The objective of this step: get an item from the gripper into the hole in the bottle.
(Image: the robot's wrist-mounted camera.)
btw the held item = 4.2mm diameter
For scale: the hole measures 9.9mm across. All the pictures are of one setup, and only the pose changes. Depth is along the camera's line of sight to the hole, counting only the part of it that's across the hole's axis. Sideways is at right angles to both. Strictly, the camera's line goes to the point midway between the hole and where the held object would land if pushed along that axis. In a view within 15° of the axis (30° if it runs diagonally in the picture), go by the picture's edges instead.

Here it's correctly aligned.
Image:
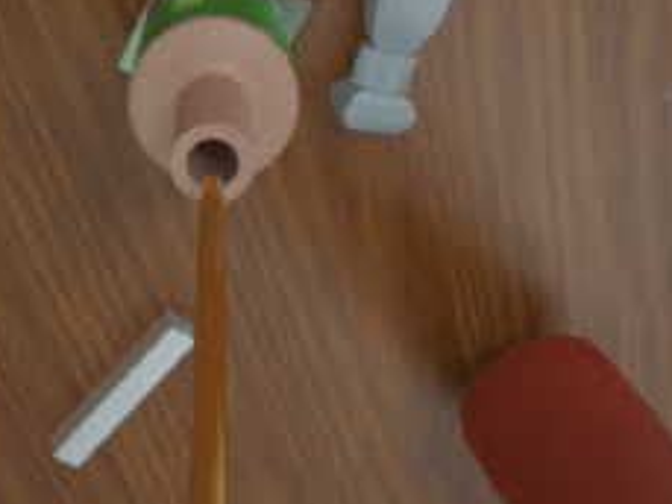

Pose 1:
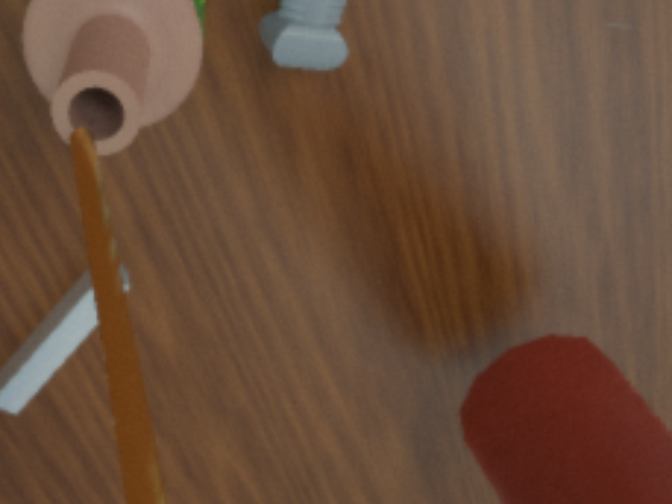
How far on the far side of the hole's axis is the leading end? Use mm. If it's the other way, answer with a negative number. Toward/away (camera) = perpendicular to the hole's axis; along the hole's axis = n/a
2

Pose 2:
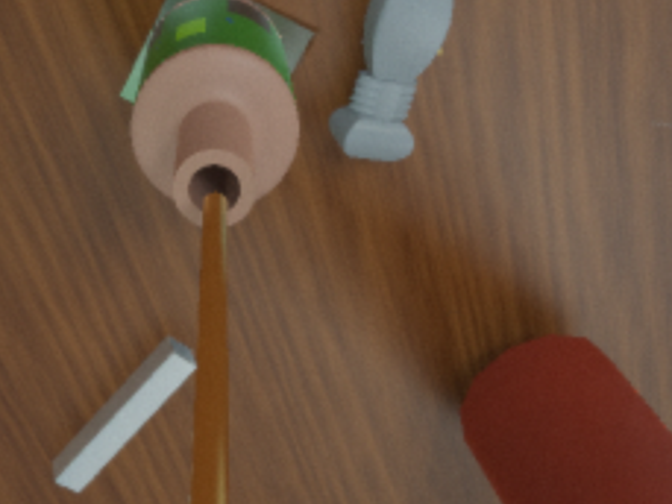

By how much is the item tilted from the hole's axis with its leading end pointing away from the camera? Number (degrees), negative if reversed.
0

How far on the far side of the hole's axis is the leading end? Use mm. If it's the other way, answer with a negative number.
-2

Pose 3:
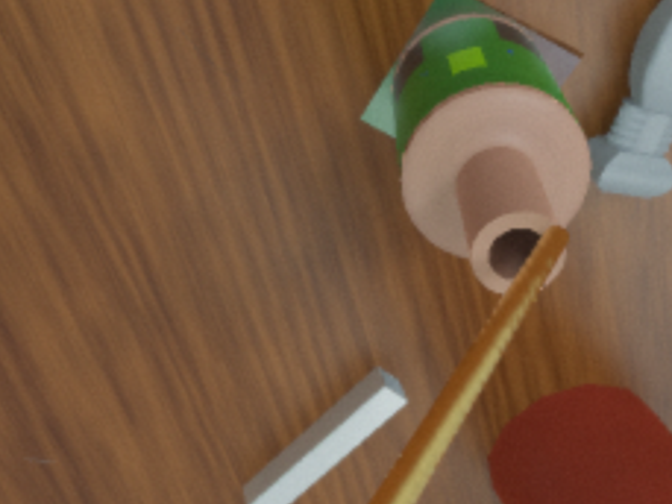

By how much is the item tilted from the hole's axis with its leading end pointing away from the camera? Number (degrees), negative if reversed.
11

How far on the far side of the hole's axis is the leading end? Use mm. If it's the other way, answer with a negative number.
-1

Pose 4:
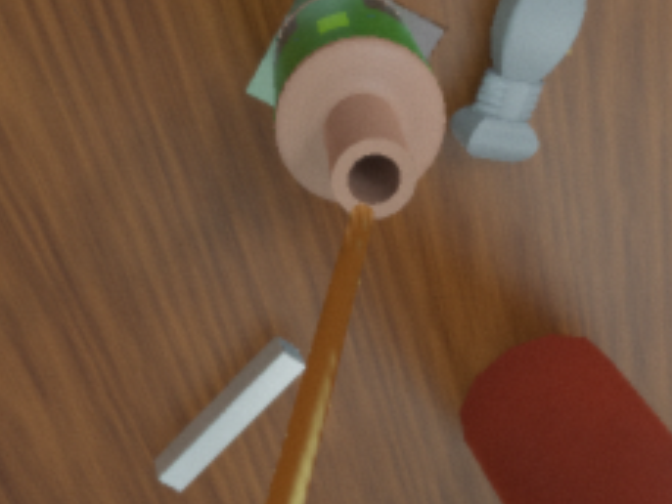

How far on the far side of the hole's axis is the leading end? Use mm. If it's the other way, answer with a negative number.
1

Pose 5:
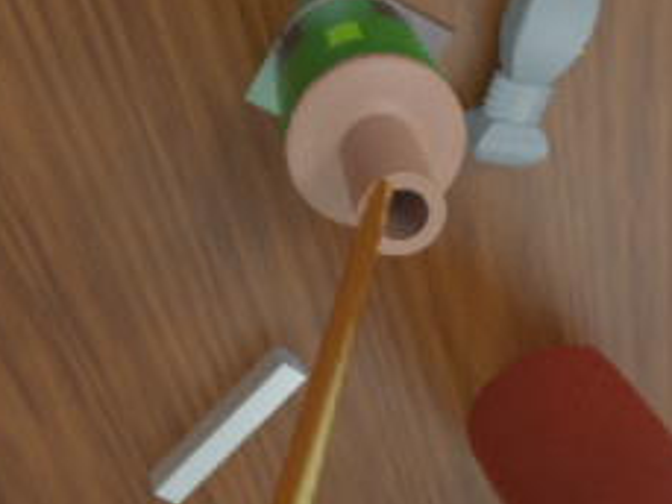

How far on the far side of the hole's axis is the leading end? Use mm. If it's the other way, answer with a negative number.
-6

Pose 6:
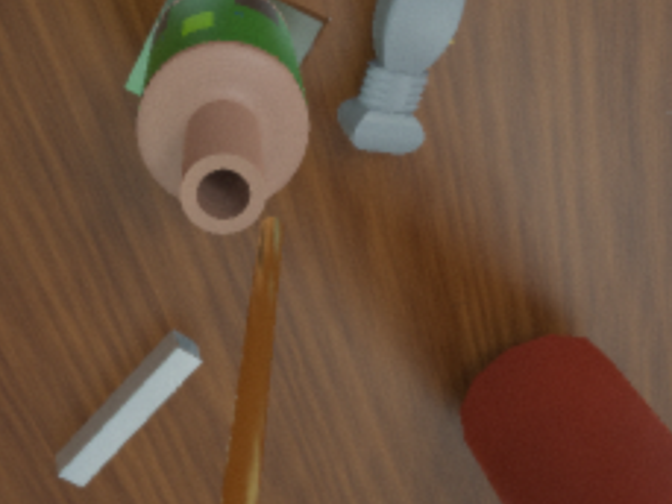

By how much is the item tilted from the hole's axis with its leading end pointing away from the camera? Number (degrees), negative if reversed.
4

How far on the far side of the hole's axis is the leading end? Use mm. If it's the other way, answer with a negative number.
4

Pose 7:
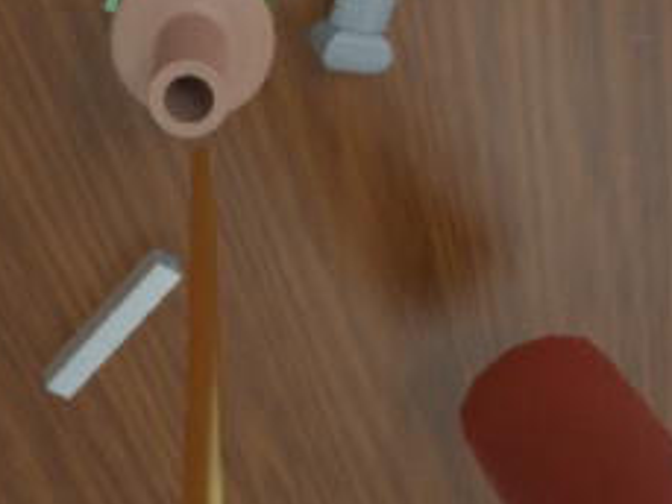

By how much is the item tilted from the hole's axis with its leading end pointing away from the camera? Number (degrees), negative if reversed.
0
